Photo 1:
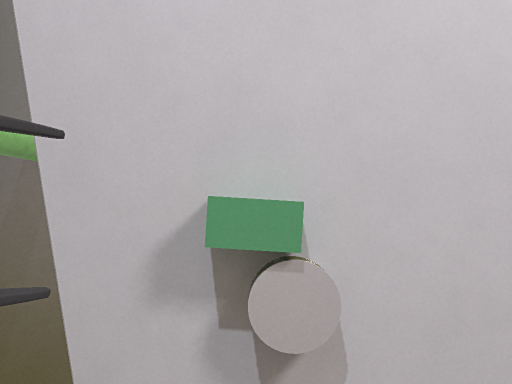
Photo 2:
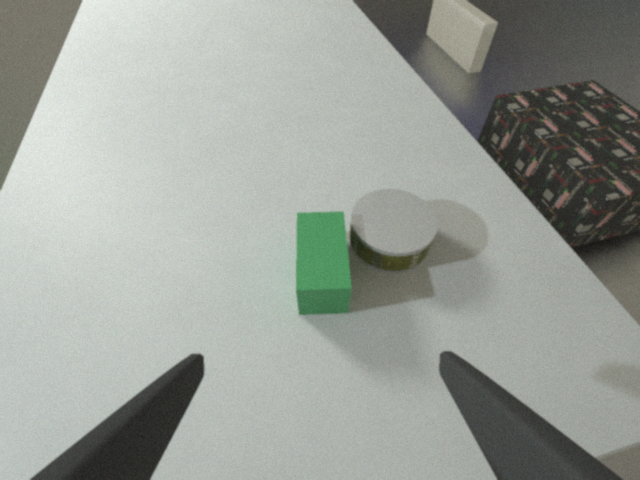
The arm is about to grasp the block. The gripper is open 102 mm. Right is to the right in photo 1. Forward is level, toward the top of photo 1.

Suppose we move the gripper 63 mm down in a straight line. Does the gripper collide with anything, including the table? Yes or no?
No
